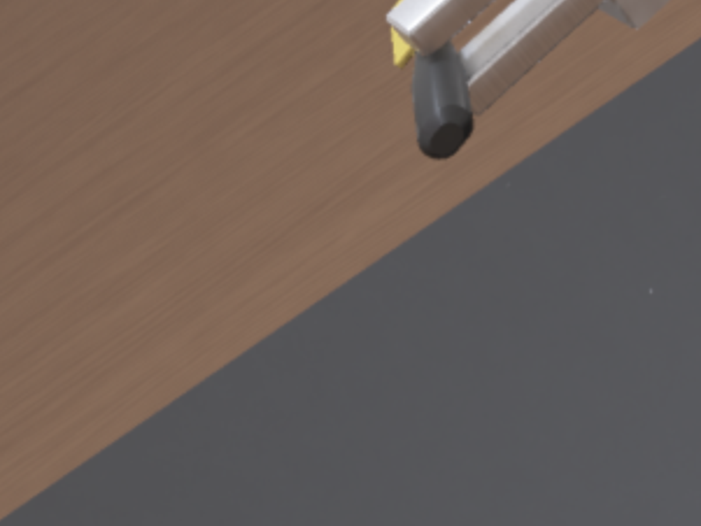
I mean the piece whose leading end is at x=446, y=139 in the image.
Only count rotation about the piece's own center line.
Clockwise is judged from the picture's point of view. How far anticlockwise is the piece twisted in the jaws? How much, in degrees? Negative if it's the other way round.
+17.0

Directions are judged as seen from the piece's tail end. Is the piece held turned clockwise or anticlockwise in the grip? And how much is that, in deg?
17.0° clockwise

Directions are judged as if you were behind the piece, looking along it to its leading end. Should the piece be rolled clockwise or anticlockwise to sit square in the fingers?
Anticlockwise

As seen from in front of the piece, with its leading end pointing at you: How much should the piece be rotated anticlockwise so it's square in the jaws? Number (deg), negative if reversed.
-17.0
